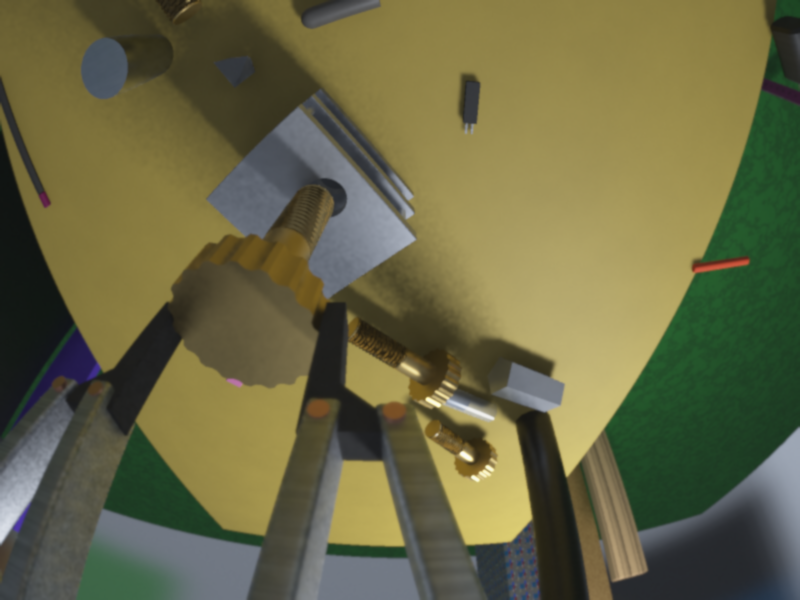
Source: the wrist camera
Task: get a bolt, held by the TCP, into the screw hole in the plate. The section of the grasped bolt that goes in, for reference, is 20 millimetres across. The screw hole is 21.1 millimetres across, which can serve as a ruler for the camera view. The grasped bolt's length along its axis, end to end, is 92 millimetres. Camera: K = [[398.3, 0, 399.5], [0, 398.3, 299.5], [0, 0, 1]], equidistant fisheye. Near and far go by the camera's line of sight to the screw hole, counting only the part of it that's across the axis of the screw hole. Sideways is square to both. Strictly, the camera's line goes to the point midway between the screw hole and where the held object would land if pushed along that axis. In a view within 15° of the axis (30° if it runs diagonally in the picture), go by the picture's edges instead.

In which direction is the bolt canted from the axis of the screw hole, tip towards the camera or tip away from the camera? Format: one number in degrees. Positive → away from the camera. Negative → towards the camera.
0.1

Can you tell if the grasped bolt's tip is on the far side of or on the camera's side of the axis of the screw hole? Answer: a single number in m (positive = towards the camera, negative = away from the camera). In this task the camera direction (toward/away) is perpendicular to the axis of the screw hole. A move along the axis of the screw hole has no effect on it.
-0.0023

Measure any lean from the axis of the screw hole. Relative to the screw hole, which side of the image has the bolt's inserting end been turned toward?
Right

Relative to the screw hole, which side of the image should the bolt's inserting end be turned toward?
Left

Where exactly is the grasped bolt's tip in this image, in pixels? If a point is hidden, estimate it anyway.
(314, 202)

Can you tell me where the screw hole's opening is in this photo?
(325, 198)

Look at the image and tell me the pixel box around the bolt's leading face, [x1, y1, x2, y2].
[296, 185, 332, 220]

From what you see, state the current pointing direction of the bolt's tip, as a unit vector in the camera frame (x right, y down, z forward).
[0.06, -0.60, 0.80]

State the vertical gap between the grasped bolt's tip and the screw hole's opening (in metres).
0.0045

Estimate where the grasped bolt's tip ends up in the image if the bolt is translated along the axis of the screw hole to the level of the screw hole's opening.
(315, 199)
